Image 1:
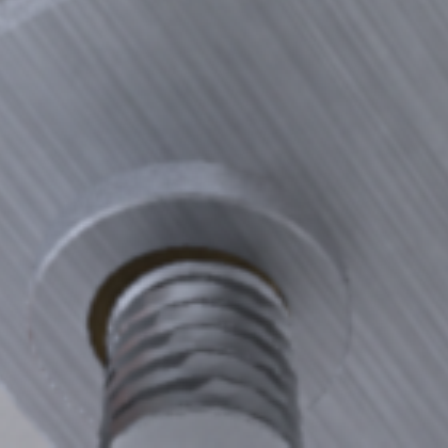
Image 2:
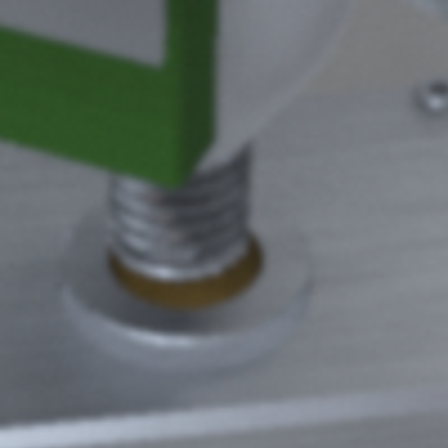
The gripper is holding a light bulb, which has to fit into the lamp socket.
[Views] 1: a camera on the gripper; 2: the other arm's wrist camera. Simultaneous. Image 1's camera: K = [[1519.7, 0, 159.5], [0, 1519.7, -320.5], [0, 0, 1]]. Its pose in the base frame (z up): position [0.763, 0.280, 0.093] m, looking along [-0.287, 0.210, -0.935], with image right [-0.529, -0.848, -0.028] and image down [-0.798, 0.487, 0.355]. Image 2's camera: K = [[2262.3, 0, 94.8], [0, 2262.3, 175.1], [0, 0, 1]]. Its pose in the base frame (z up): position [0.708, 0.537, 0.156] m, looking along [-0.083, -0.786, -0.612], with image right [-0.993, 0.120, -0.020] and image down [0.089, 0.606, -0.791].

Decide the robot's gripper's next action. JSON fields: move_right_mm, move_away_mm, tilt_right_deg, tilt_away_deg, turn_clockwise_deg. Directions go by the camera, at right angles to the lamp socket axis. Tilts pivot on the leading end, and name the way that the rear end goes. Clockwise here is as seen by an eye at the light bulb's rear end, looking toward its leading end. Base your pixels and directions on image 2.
{"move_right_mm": 0.8, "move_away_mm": -1.5, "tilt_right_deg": 0, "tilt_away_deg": 0, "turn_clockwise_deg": 0}
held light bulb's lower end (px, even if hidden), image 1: (200, 331)
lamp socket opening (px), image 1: (189, 327)
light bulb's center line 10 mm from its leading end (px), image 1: (200, 423)
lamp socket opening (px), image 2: (185, 257)
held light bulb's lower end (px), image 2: (179, 237)
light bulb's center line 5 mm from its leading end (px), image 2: (179, 203)
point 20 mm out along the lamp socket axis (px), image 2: (186, 120)
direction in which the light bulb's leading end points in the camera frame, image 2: [0.02, 0.79, 0.61]
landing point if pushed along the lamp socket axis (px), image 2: (179, 249)
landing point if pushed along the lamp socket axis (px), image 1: (201, 316)

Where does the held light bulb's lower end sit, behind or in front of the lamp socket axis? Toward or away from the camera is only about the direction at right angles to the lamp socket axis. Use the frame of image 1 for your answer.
in front

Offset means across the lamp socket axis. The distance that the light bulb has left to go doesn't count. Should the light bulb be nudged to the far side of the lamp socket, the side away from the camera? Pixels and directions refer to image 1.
Yes
